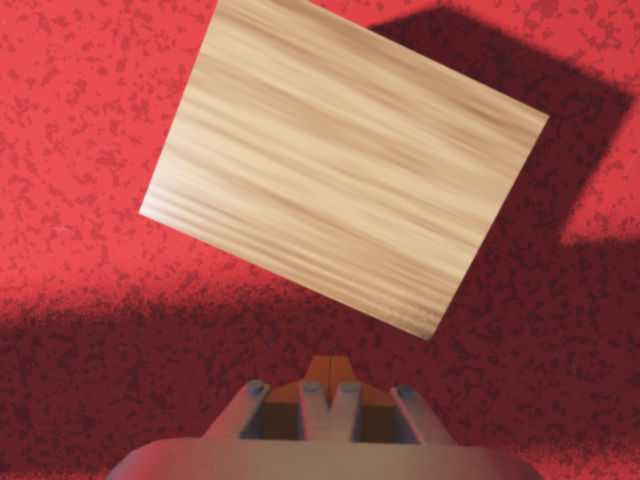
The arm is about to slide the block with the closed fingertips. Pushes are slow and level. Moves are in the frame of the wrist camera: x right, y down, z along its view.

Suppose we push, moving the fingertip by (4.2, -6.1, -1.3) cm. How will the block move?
It slides, and turns counterclockwise by about 50° (seen from above).

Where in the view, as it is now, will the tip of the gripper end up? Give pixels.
(472, 195)

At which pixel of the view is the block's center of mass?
(336, 162)

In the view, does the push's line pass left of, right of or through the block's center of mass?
Right of it
